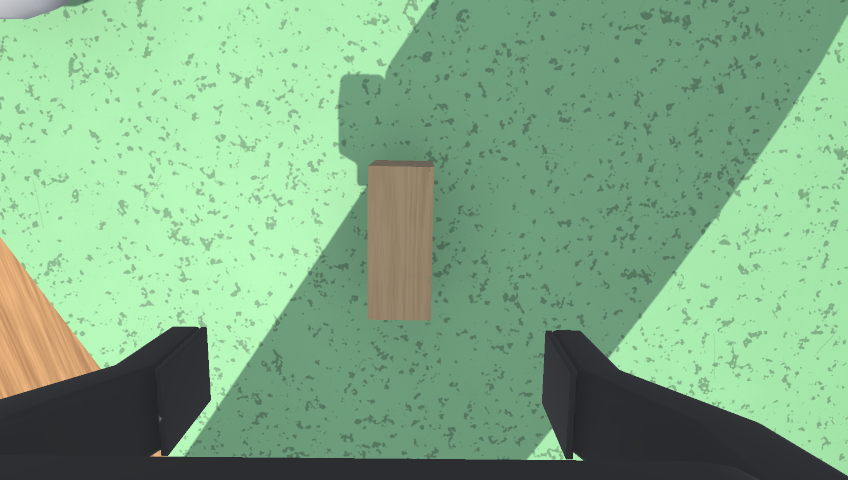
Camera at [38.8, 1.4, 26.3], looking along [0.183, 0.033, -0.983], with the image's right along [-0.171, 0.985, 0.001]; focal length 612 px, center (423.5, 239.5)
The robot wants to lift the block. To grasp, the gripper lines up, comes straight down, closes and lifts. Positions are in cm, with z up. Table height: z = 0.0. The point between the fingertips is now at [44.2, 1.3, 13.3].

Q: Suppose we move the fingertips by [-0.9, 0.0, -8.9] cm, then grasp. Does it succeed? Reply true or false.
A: false
